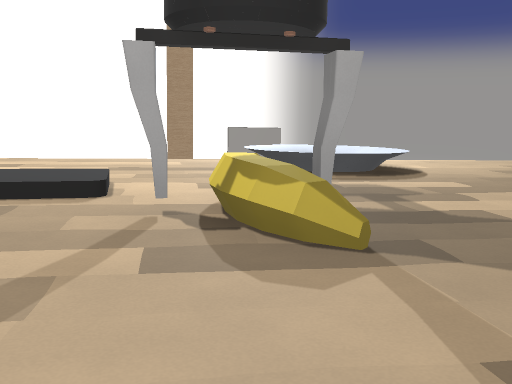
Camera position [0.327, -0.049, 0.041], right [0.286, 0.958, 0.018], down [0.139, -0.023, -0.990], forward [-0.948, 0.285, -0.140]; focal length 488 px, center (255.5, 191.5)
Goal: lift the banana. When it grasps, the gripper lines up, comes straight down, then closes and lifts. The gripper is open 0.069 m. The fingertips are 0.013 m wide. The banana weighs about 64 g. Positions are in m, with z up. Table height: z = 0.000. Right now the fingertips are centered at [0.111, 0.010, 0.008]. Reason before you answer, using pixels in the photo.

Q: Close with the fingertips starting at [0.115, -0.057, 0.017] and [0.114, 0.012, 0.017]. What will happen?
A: Open fingertips: [89, 178] and [249, 176]
Their height above the table: 0.017 m
Way in: a finger hits the banana at [247, 155].
Answer: A finger hits the banana on the way in.
